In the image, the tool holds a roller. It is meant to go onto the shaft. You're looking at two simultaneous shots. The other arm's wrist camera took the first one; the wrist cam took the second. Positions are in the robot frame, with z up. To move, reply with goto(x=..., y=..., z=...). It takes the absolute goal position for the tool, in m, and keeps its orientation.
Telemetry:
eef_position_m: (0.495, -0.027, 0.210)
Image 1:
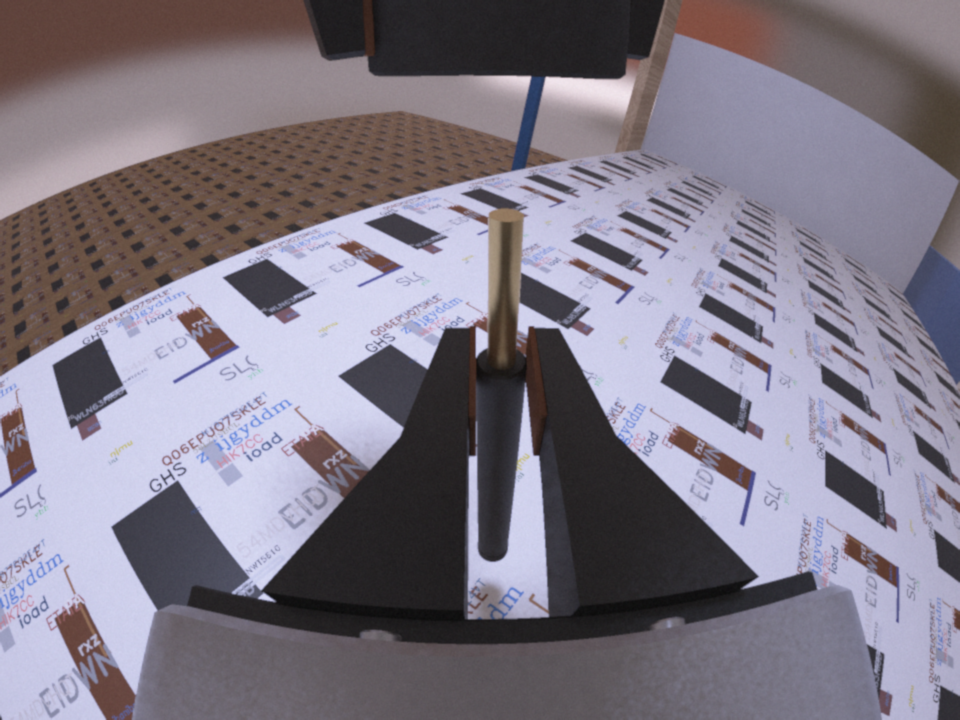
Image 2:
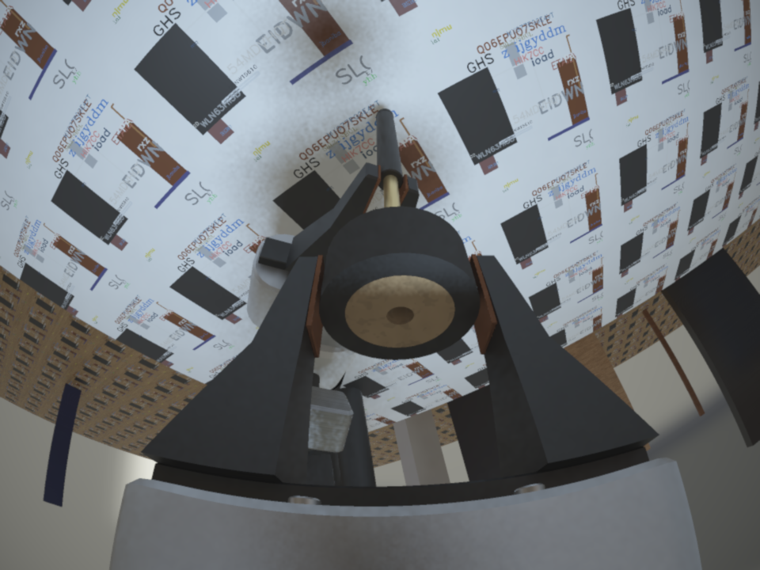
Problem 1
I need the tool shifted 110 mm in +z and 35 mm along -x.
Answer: goto(x=0.460, y=-0.027, z=0.320)
